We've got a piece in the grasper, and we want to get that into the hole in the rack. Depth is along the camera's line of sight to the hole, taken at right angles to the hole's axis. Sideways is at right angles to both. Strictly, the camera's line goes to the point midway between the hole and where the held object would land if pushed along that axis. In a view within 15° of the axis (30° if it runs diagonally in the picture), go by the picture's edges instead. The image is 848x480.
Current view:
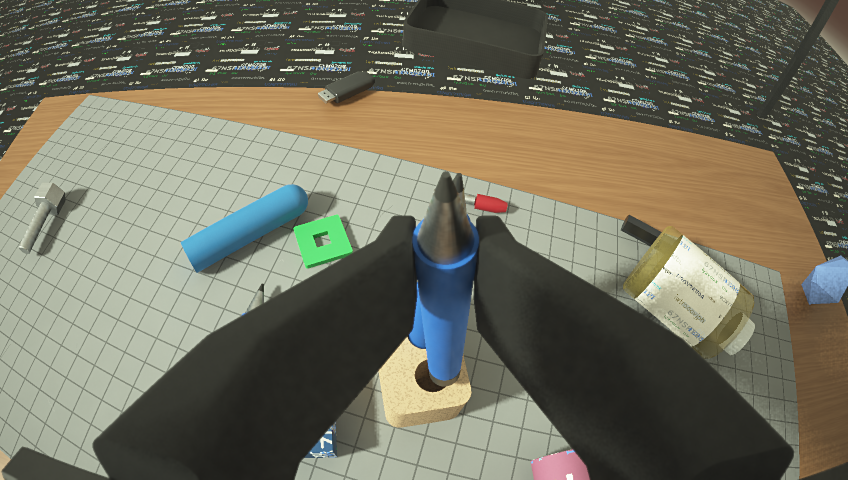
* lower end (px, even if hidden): (444, 371)
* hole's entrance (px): (432, 375)
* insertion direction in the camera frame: [-0.09, 0.56, 0.82]
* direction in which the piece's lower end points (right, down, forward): [0.04, 0.50, 0.87]
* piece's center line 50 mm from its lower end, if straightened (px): (461, 330)
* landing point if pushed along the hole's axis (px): (442, 376)
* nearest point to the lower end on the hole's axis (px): (434, 370)
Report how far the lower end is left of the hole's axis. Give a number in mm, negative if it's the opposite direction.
-5
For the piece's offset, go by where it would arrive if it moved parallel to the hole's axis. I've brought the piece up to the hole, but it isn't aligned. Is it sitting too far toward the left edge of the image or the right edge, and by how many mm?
The right edge, 5 mm
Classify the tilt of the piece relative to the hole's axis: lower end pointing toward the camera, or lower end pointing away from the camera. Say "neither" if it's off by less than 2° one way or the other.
away
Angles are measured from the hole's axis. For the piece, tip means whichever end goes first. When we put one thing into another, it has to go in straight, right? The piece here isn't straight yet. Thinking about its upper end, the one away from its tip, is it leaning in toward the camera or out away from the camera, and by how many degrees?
In toward the camera, 7 degrees.
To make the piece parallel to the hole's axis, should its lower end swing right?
no
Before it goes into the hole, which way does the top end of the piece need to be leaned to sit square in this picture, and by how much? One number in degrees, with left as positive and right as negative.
-5°
